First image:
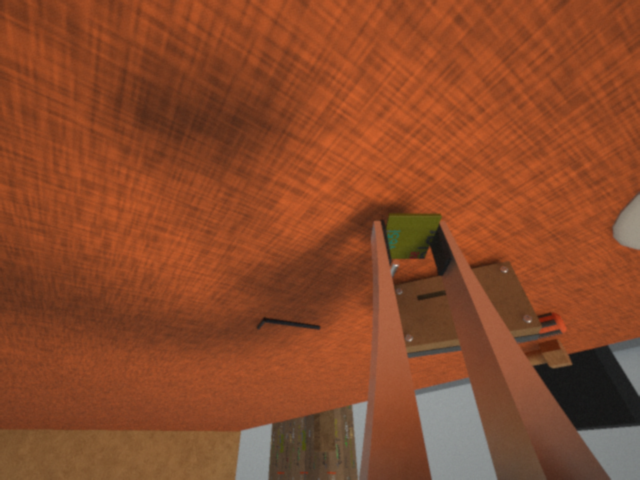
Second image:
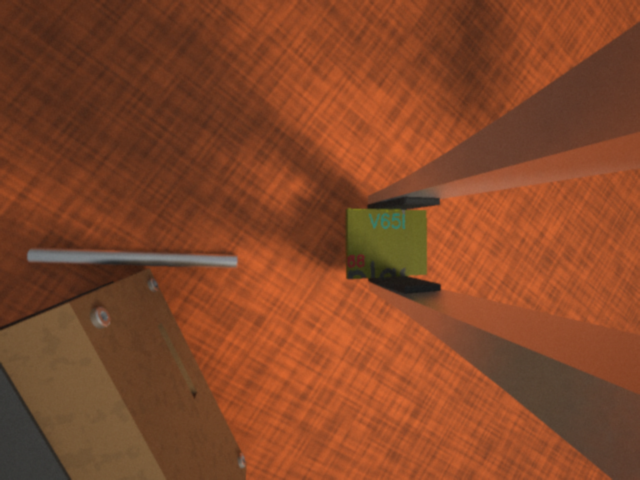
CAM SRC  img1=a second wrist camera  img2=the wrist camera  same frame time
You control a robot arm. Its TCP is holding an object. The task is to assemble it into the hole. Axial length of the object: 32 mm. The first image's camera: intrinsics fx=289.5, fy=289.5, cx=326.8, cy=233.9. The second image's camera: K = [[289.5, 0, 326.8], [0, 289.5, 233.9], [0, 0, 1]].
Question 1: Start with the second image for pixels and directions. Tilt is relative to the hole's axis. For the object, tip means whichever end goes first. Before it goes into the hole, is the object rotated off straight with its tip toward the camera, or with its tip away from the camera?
It's rotated with its tip toward the camera.
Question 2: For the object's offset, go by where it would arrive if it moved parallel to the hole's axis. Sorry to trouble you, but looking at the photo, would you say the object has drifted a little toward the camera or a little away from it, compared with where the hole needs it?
toward
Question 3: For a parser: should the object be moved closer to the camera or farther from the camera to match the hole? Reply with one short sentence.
It should be moved farther from the camera.
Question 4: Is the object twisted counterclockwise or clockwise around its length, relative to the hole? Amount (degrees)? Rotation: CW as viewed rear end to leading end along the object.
Clockwise, 1°
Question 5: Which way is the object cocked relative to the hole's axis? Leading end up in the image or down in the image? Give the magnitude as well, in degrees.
Up, 21°
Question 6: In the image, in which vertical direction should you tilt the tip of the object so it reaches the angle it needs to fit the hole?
Down
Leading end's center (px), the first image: (401, 257)
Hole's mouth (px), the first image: (435, 294)
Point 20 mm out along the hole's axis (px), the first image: (432, 281)
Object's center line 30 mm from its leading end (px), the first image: (414, 217)
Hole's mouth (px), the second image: (178, 360)
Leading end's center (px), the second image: (346, 244)
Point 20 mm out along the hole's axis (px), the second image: (239, 330)
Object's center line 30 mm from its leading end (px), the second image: (421, 242)
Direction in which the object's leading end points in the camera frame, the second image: [-0.95, 0.01, -0.31]
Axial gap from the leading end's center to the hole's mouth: 63.5 mm
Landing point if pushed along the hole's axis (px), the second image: (156, 330)
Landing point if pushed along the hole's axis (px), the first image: (419, 302)
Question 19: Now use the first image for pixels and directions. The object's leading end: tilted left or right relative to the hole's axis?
Left
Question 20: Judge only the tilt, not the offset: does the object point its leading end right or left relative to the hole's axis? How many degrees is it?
Left, 23°
